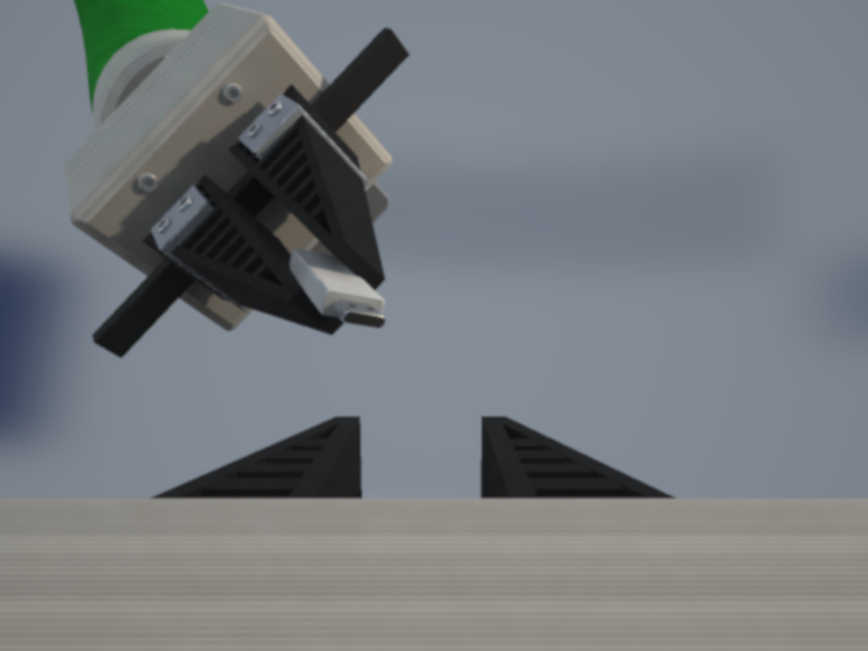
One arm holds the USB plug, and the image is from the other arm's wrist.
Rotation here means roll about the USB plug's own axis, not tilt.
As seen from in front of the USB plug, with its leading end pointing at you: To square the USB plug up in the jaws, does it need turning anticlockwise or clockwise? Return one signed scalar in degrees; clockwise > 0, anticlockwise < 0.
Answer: +30
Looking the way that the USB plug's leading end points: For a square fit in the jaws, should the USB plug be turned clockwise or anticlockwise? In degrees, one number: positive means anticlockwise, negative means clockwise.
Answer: +30
